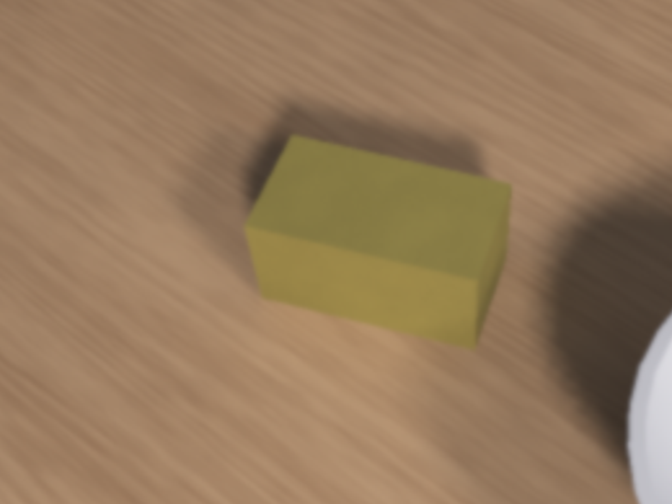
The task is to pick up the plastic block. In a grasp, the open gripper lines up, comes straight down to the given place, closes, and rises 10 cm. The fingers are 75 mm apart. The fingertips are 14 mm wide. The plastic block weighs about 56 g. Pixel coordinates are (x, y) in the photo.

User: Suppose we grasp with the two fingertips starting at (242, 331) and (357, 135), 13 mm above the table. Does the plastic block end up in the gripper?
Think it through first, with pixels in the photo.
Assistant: Way in: clear.
The fingers overlap it by 17 mm from their tips.
Width at the pads: 33 mm
Once gripped, the pads press on it head-on.
Weight: about 56 g
Center of mass: (383, 242), 24 mm horizontally from the middle of where it's gripped
The pads can hold that.
Answer: Yes.
